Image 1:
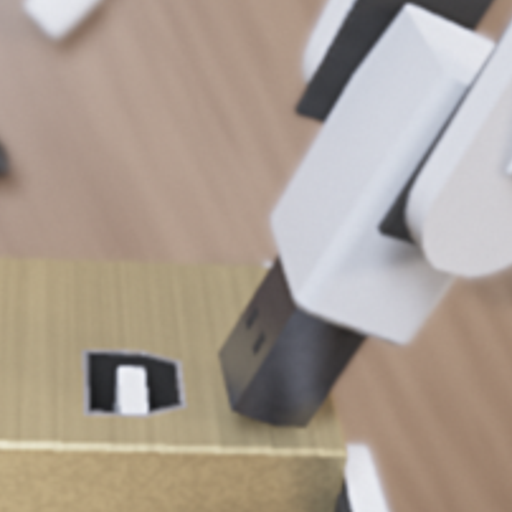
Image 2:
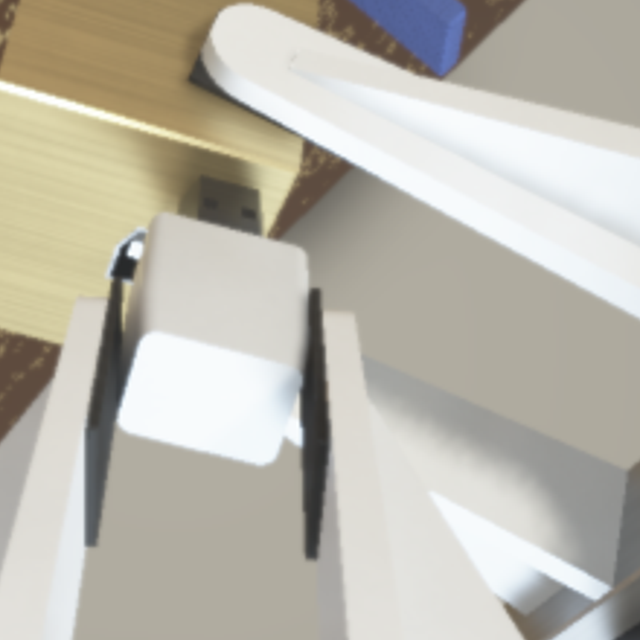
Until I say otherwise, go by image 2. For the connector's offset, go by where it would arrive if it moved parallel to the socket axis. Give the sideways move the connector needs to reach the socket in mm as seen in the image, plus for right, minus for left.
-5 mm
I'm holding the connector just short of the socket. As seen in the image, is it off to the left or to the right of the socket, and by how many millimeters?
To the right, 5 mm
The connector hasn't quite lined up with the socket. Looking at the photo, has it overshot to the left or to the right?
It has overshot to the right.
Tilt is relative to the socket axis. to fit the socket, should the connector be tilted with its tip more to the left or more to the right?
right
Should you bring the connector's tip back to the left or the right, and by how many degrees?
The right, 2°
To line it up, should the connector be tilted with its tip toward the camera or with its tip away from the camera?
Tilt it 21° with its tip toward the camera.
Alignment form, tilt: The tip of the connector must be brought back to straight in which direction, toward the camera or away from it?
The tip must be brought back 21° toward the camera.
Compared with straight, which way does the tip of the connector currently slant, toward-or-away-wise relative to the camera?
Away from the camera
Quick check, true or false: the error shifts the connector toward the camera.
True
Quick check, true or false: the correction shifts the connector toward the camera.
False
